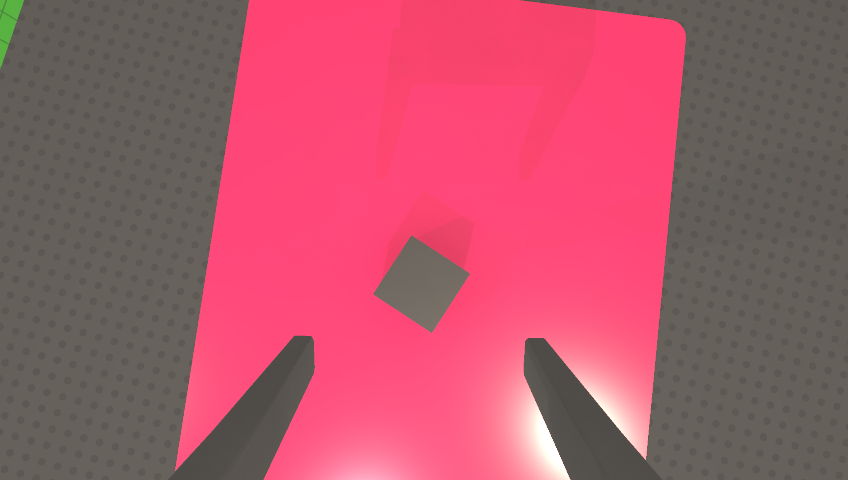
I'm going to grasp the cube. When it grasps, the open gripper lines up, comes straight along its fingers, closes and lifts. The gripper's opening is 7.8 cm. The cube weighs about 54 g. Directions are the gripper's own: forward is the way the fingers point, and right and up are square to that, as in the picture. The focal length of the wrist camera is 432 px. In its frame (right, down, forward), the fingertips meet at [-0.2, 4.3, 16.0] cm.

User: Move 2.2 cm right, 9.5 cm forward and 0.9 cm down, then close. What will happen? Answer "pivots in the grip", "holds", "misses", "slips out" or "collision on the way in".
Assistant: collision on the way in
